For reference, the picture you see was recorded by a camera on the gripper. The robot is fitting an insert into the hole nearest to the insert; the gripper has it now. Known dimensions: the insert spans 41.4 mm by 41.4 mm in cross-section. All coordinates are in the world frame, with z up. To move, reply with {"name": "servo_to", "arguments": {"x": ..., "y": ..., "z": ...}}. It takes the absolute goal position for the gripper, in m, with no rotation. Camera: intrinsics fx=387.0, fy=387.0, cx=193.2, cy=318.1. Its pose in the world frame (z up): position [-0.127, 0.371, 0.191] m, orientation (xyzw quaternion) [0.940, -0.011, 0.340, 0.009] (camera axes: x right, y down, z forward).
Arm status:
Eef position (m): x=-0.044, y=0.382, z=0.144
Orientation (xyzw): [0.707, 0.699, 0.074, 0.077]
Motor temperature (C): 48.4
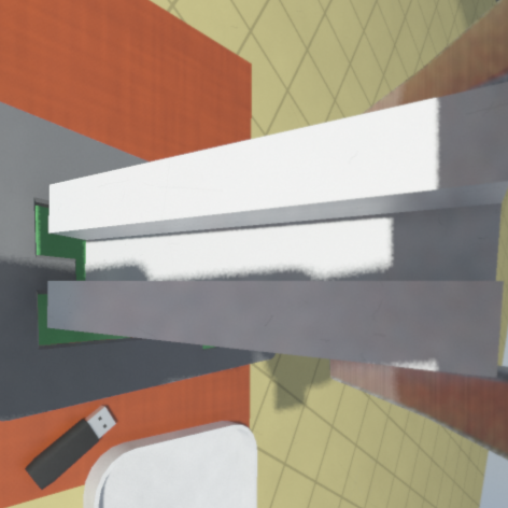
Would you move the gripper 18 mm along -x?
{"name": "servo_to", "arguments": {"x": -0.062, "y": 0.382, "z": 0.144}}

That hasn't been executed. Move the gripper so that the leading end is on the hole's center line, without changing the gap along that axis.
{"name": "servo_to", "arguments": {"x": -0.043, "y": 0.378, "z": 0.144}}
